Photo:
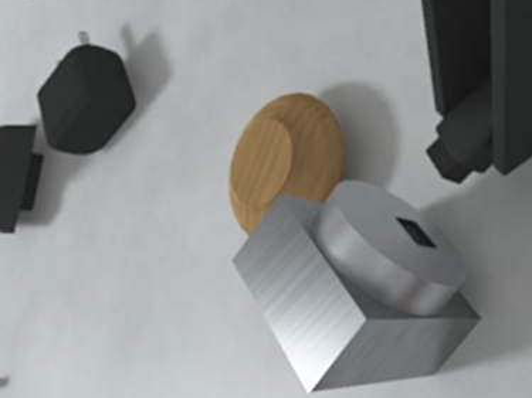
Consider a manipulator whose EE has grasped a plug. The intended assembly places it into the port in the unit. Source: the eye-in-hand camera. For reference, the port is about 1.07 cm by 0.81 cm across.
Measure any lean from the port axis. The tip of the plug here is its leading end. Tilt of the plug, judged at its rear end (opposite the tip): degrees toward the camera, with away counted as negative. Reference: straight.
5°
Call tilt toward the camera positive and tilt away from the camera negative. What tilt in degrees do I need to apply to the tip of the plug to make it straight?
+5°
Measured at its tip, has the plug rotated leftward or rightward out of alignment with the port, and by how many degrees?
Leftward, 6°
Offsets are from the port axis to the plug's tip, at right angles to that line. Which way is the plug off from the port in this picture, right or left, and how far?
Left, 4.9 mm
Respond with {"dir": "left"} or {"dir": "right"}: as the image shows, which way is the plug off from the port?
{"dir": "left"}
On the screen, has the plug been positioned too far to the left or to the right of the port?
It has been positioned too far to the left.
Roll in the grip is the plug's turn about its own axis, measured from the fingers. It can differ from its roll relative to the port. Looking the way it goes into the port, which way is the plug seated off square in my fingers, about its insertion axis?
Clockwise
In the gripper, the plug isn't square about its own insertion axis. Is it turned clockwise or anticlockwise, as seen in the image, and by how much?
clockwise, 8°
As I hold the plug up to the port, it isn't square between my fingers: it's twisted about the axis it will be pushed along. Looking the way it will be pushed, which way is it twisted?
Clockwise
